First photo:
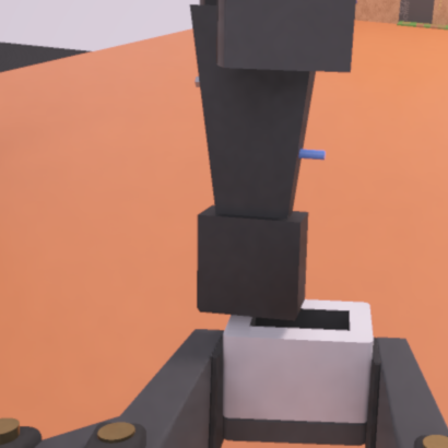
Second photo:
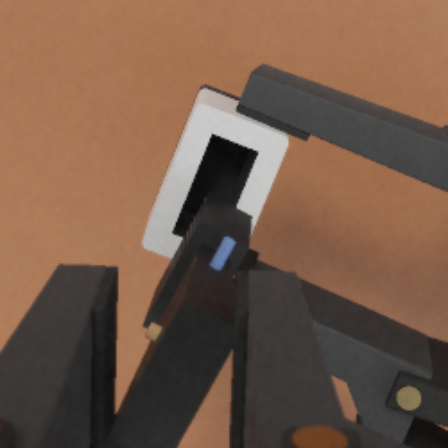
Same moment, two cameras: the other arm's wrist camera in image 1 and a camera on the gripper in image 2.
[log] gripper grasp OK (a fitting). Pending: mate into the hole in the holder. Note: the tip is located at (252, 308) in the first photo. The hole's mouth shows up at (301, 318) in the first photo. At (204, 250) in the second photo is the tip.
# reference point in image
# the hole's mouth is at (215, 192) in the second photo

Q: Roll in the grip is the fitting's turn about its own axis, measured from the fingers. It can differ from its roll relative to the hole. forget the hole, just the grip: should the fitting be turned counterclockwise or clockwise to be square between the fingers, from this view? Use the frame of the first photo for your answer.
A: counterclockwise

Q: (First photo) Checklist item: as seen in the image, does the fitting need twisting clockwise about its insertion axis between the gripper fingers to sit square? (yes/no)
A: No

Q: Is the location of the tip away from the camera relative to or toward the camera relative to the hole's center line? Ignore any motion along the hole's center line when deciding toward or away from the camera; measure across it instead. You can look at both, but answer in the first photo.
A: toward

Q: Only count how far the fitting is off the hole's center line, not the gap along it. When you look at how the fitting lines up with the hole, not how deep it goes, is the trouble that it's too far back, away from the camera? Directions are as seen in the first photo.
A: No

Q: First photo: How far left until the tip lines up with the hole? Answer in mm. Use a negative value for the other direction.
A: -10

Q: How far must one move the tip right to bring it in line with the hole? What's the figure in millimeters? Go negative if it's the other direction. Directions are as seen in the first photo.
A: 10

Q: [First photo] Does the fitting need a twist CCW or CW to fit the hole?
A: It needs a 6° twist CCW.

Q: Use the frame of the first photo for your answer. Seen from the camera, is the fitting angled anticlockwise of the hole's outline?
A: No

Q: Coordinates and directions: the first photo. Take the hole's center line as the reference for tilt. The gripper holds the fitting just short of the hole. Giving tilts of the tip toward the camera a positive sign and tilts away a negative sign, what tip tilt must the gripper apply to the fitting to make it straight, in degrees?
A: -3°
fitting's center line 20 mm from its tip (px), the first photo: (254, 213)
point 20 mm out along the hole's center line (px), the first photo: (305, 227)
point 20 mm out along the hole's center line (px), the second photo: (213, 224)
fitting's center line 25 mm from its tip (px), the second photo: (192, 298)
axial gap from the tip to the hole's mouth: 3 mm
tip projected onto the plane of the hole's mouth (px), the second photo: (205, 245)
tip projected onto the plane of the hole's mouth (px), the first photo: (252, 320)
